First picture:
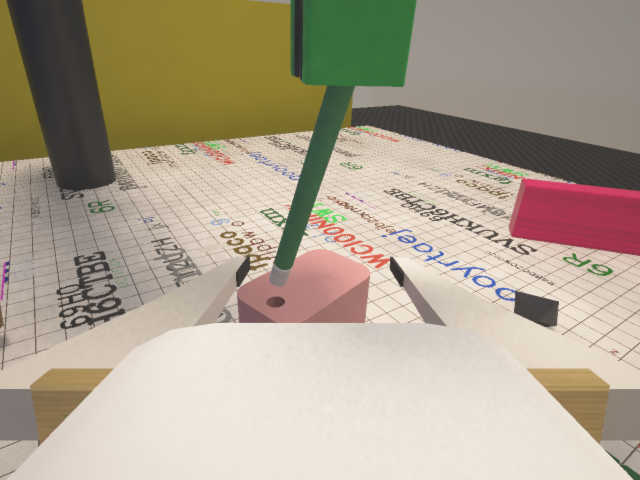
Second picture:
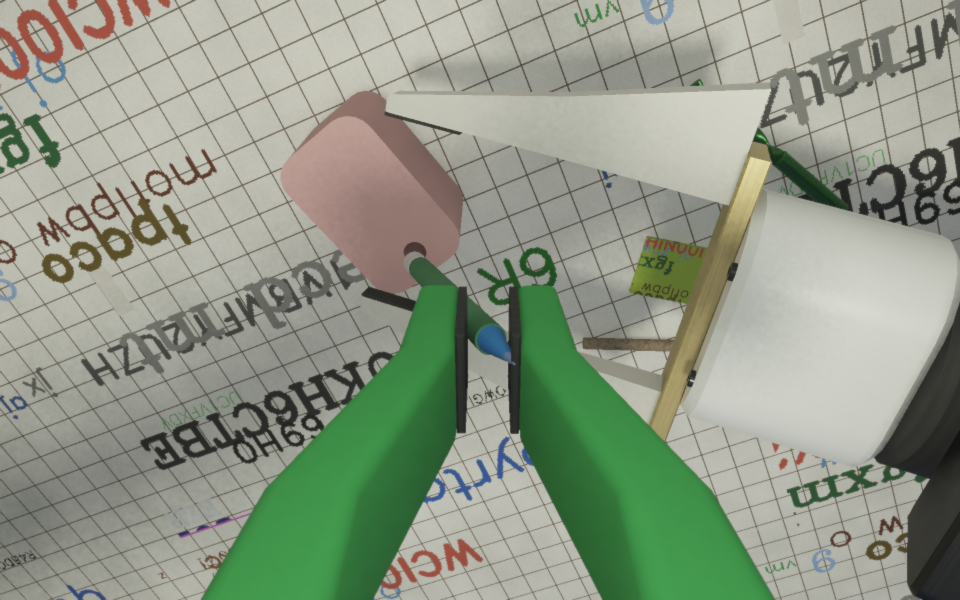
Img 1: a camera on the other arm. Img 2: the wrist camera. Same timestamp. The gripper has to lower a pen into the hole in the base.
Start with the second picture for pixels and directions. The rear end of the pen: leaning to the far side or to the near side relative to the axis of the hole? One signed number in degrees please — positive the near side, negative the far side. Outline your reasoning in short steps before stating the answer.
Leading end at (413, 262)
50 mm back along its center line: (450, 298)
If it were straight, that would be at (397, 337)
The difference has a component of 44.2 px to the near side
At about 3.38 px/mm, that's 44.2 / 3.38 = 13.1 mm
Its rear end leans asin(13.1 / 50) = 15° that way, so its leading end points to the far side
Answer: 15
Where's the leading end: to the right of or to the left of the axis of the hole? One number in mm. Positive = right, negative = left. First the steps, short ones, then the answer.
Leading end at (413, 262), hole at (415, 252)
Gap along the axis ≈ 10.0 mm
Pushed straight in, it lands at (416, 250)
Its miss has a component of 0.9 px right
Scale that way ≈ 3.02 px/mm
Offset = 0.9 / 3.02 = 0.3 mm
Answer: 0.3
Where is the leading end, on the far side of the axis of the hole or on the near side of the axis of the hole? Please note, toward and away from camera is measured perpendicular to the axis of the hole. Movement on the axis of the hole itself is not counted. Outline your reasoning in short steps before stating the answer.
The second picture: leading end at (413, 262), hole at (415, 252)
The first picture: leading end at (277, 281), hole at (275, 301)
Let g be the gap along the axis, d the offset away from the second picture's camera, and s the offset to the right in the second picture
s ≈ 0.3 mm
In the second picture it looks 3.0 mm out along the axis: 0.39 g + 0.92 d = 3.0
In the first picture it looks 7.8 mm out along the axis: 0.81 g + 0.1 d - 0.58 s = 7.8
Solving: g = 10.0 mm, d = -1.0 mm
Answer: Near side
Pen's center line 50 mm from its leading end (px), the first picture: (312, 175)
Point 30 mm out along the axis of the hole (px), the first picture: (274, 234)
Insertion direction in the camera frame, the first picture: [-0.03, 0.89, 0.45]
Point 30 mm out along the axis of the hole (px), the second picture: (406, 291)
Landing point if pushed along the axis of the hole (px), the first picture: (277, 302)
